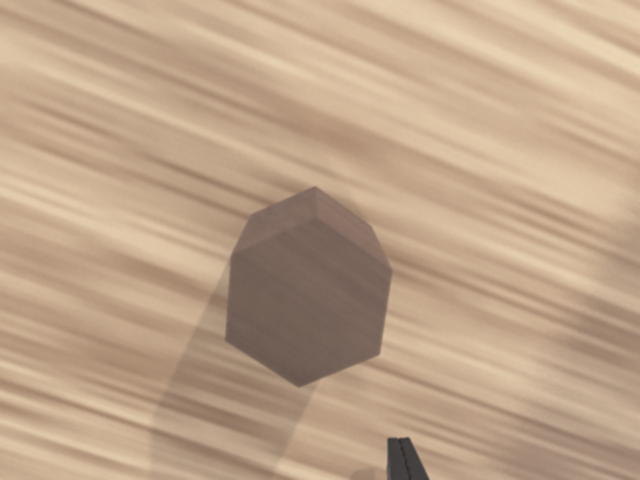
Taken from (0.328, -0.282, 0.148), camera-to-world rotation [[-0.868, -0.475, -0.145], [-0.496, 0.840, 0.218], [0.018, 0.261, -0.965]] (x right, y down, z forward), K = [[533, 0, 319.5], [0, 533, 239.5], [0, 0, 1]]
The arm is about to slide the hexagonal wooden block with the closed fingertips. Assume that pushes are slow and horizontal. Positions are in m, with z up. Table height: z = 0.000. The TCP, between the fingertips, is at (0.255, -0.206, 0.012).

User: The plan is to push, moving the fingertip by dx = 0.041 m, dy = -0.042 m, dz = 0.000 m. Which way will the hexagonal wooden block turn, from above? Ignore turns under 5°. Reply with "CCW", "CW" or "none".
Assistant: CCW
